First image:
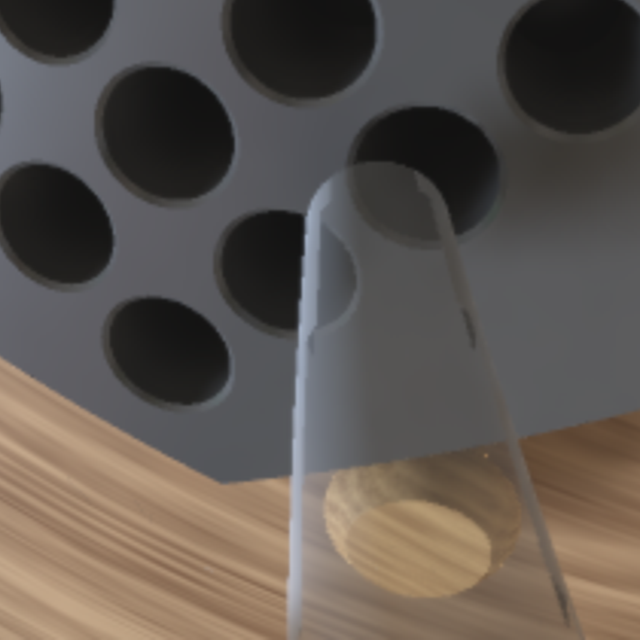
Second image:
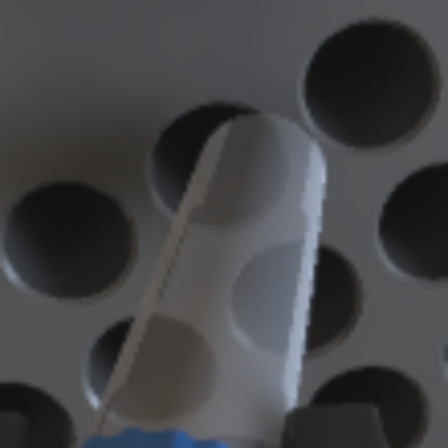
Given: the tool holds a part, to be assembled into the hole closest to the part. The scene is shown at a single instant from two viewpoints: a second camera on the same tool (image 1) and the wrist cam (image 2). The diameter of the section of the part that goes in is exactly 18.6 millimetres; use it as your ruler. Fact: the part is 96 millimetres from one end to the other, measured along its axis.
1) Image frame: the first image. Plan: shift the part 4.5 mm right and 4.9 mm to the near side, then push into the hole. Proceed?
Not yet. Tilt the part's tail end 9 degrees left and 5 degrees to the far side, pivoting on its tip. Then make that move, and push it straight in.
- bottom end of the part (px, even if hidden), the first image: (378, 225)
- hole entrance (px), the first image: (426, 178)
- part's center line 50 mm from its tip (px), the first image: (405, 453)
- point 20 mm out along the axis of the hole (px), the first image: (411, 243)
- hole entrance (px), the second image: (217, 168)
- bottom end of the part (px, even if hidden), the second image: (262, 171)
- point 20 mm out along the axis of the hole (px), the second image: (225, 218)
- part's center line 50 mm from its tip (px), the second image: (220, 329)
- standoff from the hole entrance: 8.0 mm
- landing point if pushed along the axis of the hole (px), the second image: (257, 152)
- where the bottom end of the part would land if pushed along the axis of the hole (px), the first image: (385, 200)
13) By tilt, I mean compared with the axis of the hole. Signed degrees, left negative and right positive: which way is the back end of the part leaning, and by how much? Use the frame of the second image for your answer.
-10°
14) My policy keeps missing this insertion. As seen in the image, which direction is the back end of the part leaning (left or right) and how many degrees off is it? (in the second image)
Left, 10 degrees
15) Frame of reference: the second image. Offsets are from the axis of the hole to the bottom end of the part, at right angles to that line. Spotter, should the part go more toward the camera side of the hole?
No
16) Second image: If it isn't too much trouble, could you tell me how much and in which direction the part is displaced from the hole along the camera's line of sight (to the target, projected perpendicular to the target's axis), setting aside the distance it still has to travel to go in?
1.2 mm toward the camera
